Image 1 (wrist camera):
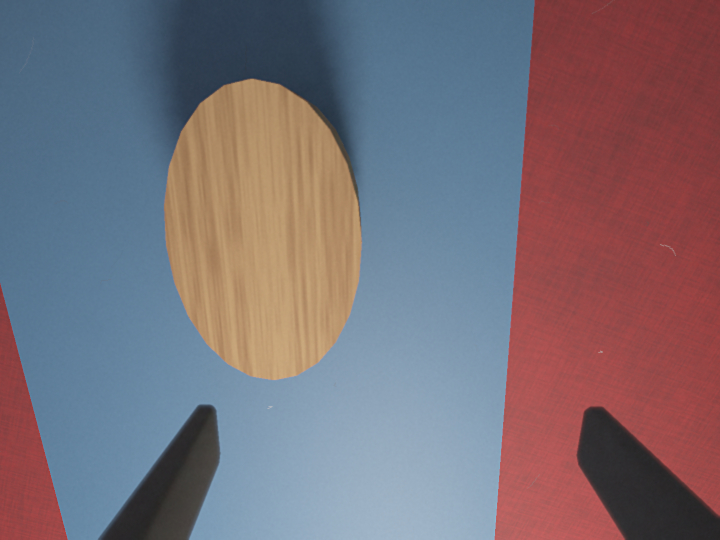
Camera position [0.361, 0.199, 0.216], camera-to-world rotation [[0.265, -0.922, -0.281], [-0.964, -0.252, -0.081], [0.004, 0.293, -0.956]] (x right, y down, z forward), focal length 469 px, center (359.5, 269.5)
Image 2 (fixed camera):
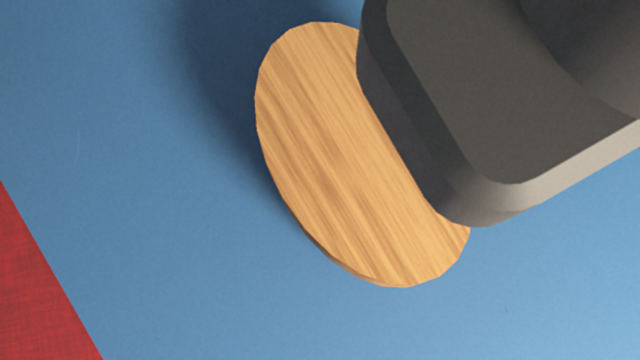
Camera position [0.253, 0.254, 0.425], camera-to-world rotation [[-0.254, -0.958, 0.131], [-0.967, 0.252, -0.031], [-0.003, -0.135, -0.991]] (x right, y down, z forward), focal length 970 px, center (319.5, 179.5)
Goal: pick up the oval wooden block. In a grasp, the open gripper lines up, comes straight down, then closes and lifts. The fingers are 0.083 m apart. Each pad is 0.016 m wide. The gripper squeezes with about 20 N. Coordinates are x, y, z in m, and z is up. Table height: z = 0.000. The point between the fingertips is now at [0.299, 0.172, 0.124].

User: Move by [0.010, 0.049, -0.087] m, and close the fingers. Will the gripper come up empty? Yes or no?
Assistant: No

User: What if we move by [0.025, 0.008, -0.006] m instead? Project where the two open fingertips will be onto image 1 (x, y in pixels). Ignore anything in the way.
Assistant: [209, 314] and [577, 316]

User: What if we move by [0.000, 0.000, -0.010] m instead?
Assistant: [230, 406] and [561, 407]

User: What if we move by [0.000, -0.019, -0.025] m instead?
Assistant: [311, 392] and [603, 393]

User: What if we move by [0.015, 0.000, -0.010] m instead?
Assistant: [241, 355] and [584, 357]

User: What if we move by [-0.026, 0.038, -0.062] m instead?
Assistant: [149, 361] and [377, 362]

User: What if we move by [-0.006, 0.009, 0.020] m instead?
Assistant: [132, 513] and [569, 514]

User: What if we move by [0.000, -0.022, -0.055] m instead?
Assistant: [325, 346] and [565, 347]
